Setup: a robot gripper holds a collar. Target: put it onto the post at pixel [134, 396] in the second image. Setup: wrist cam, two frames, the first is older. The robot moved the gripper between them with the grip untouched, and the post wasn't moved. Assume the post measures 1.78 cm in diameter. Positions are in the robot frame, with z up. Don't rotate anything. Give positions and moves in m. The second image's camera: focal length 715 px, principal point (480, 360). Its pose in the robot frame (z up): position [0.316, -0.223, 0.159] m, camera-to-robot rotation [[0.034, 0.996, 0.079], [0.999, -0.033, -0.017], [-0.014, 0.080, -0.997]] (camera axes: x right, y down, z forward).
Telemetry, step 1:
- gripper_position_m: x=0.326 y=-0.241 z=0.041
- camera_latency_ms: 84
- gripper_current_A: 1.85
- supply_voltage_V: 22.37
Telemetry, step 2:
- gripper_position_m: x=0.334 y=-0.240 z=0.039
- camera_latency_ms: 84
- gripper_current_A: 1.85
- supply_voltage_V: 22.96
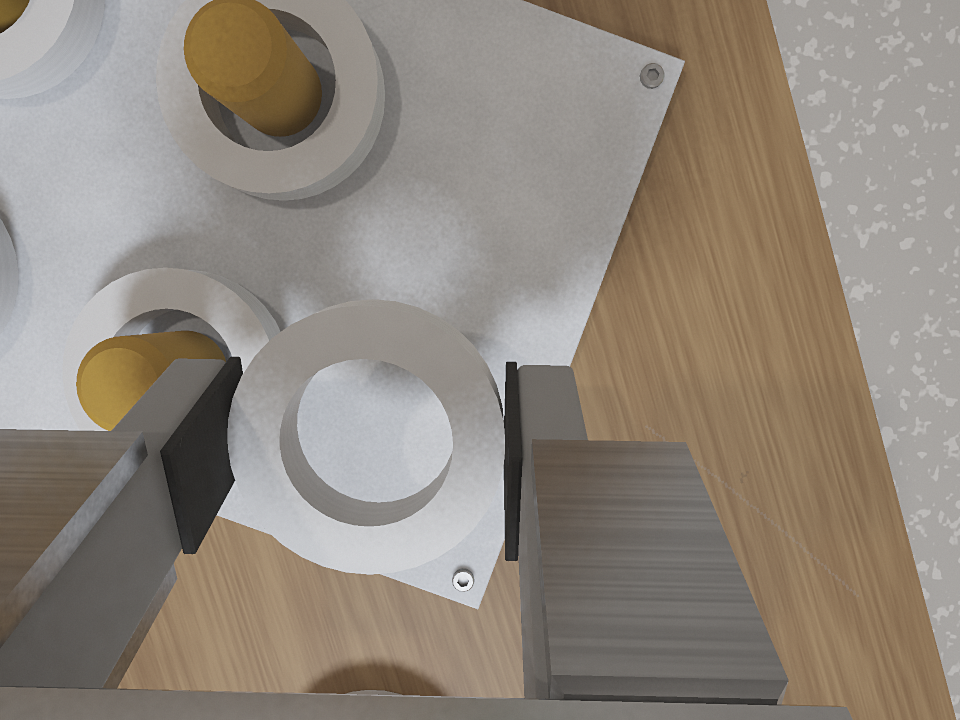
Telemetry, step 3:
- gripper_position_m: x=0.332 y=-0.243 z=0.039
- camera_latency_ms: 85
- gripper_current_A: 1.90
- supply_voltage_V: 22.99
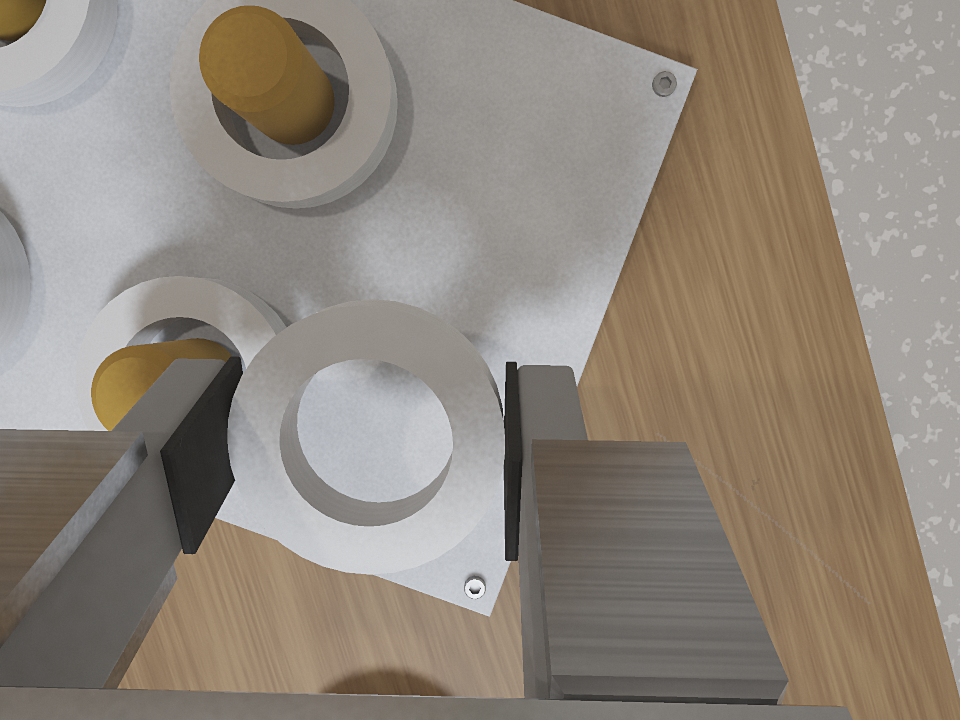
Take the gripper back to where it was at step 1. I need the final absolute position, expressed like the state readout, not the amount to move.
x=0.326 y=-0.241 z=0.041
